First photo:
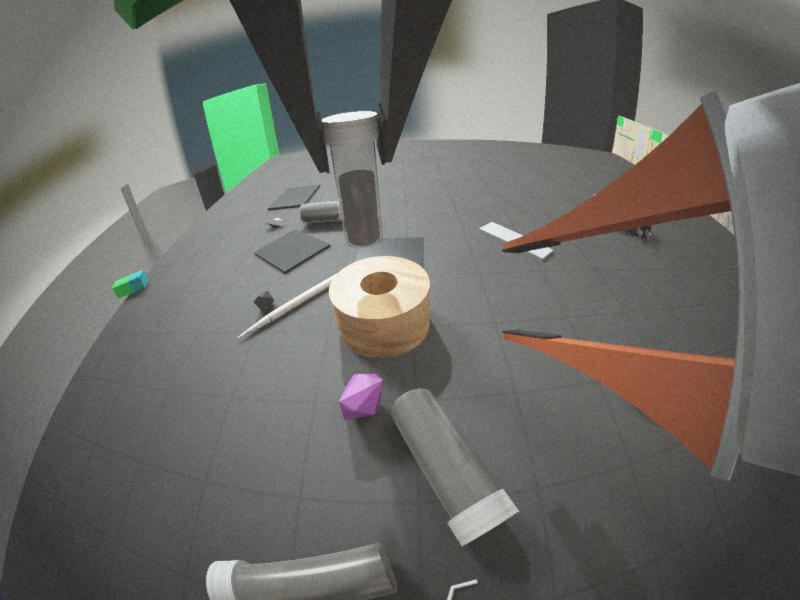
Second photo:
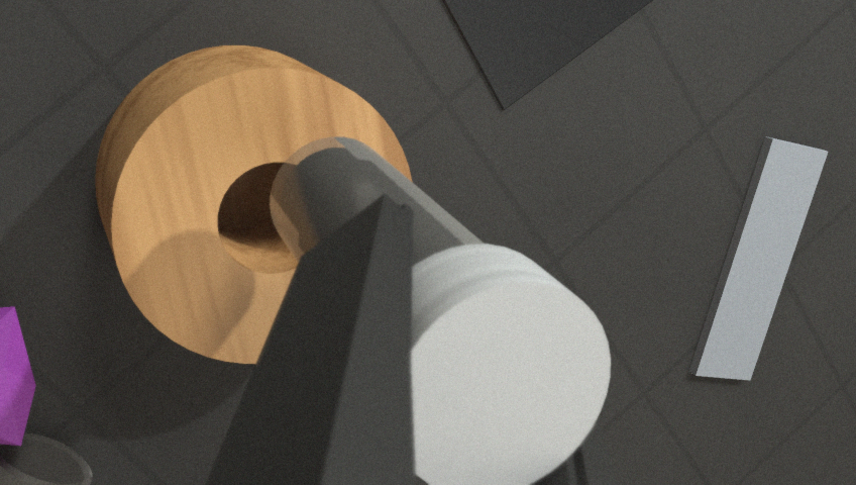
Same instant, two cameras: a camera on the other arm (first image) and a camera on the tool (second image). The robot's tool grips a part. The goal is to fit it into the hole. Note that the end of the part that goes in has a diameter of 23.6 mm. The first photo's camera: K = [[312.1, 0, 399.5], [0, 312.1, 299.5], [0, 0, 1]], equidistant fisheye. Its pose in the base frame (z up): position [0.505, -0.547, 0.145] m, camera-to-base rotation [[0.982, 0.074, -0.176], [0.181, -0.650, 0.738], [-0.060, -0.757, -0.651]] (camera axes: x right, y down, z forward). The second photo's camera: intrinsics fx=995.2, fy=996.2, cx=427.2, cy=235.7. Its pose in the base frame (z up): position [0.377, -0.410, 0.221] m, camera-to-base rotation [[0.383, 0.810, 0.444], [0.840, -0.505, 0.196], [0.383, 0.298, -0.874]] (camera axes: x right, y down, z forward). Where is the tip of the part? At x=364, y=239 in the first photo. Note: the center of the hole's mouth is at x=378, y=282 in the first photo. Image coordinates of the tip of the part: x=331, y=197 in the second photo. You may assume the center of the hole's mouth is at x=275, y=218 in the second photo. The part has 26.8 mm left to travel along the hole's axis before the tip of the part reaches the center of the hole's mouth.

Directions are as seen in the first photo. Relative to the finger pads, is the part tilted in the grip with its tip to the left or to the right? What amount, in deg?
0 deg
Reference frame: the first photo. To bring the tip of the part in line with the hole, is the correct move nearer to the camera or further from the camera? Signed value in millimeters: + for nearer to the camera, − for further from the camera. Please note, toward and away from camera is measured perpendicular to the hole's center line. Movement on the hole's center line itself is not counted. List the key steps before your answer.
The first photo: tip at x=364, y=239, hole at x=378, y=282
The second photo: tip at x=331, y=197, hole at x=275, y=218
Let g be the gap along the axis, d the offset away from the first photo's camera, and s the offset to the right in the first photo
s ≈ -5.4 mm
In the first photo it looks 28.0 mm out along the axis: 0.8 g + 0.6 d + 0.01 s = 28.0
In the second photo it looks 10.4 mm across the axis (right is positive): 0.99 d + 0.13 s = 10.4
Solving: g = 26.7 mm, d = 11.2 mm
So: 11.2
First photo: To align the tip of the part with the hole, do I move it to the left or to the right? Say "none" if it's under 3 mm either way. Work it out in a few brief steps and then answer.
Tip at x=364, y=239, hole at x=378, y=282
Gap along the axis ≈ 26.8 mm
Pushed straight in, it lands at x=369, y=273
Its miss has a component of 8.3 px to the left
Scale that way ≈ 1.52 px/mm
Offset = 8.3 / 1.52 = 5.5 mm
So: right
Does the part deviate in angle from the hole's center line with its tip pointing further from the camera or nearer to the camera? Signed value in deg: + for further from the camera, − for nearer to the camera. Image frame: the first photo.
3
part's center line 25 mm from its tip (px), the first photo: x=359, y=203
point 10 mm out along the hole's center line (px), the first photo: x=377, y=269
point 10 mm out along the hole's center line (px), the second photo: x=287, y=232
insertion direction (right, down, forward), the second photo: [-0.38, -0.30, 0.87]
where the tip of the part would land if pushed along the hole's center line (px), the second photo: x=293, y=163
